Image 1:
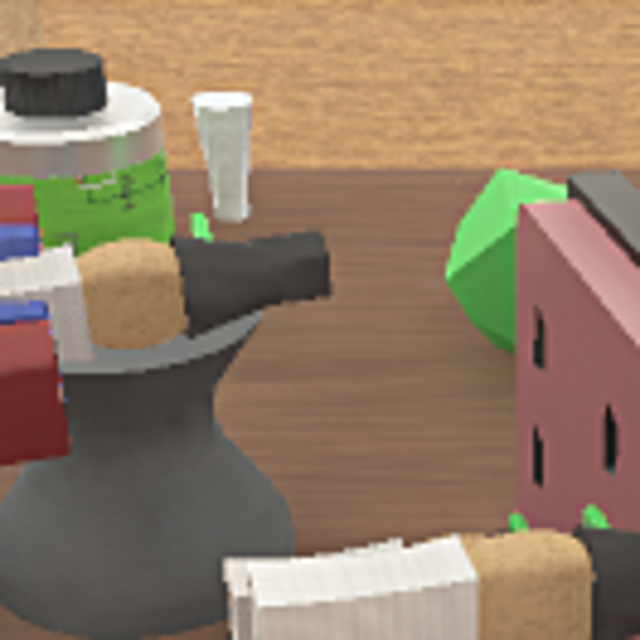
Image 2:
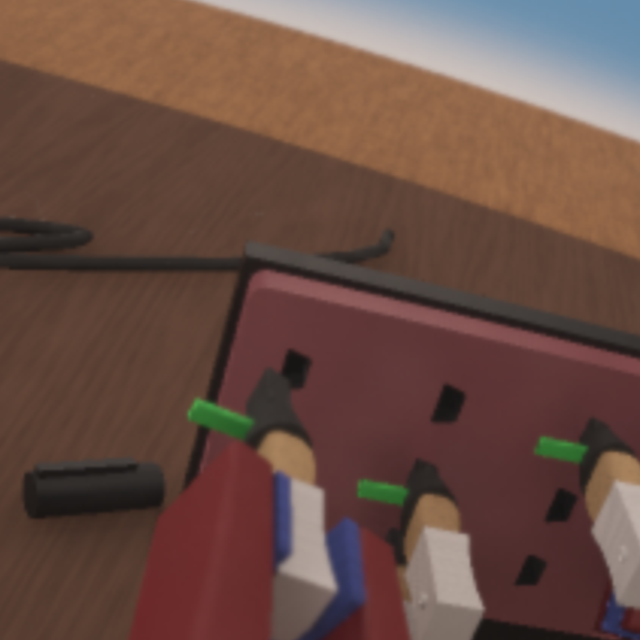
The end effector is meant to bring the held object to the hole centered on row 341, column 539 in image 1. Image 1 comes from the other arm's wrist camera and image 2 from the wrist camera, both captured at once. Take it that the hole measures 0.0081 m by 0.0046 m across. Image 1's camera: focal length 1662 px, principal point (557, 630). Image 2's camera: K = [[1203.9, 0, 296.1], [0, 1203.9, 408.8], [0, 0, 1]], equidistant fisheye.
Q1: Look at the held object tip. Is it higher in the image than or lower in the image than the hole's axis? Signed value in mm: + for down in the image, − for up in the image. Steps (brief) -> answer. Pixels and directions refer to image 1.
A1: Leading end at (326, 266), hole at (539, 341)
Gap along the axis ≈ 24.2 mm
Pushed straight in, it lands at (525, 250)
Its miss has a component of 92.5 px up in the image
Scale that way ≈ 8.47 px/mm
Offset = 92.5 / 8.47 = 10.9 mm
So: -10.9
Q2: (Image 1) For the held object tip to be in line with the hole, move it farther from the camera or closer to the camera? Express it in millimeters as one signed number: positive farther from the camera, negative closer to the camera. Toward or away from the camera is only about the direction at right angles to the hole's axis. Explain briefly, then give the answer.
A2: Image 1: leading end at (326, 266), hole at (539, 341)
Image 2: leading end at (268, 390), hole at (294, 371)
Let g be the gap along the axis, d the offset away from image 1's camera, and s the offset downward in image 1
s ≈ -10.9 mm
In image 1 it looks 24.0 mm out along the axis: 0.97 g + 0.25 d + 0.01 s = 24.0
In image 2 it looks -4.0 mm across the axis (right is positive): -0.99 d + 0.1 s = -4.0
Solving: g = 24.1 mm, d = 2.9 mm
So: -2.9
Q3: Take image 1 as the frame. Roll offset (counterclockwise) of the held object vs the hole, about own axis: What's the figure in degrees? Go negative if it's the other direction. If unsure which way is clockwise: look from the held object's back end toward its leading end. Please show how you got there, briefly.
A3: Across its leading end, its midline runs from (324, 238) to (327, 294)
Matched to the hole, that would run from (323, 234) to (329, 297)
So it's rolled about 13° clockwise
So: -13
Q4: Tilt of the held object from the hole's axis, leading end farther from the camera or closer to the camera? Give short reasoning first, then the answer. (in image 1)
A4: If it were straight, the held object would be seen about 82° from end-on
It's seen about 80° from end-on
Its back end leans 82 - 80 = 2° closer to the camera, so its leading end points farther from the camera
So: farther
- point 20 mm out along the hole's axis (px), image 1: (375, 357)
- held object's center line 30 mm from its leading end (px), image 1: (64, 304)
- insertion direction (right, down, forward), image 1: [0.96, -0.14, 0.25]
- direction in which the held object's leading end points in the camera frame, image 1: [0.94, -0.20, 0.27]
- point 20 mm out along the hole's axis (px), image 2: (297, 434)
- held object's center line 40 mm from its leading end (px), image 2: (283, 571)
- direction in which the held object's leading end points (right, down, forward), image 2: [-0.07, -0.56, 0.82]
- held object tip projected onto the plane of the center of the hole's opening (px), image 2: (268, 316)
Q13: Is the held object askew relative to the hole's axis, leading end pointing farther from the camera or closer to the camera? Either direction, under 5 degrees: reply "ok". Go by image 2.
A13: ok
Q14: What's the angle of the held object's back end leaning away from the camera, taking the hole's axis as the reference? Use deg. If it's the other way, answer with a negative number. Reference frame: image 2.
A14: 3
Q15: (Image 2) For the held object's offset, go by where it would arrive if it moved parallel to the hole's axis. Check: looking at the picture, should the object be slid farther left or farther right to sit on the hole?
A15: Farther right
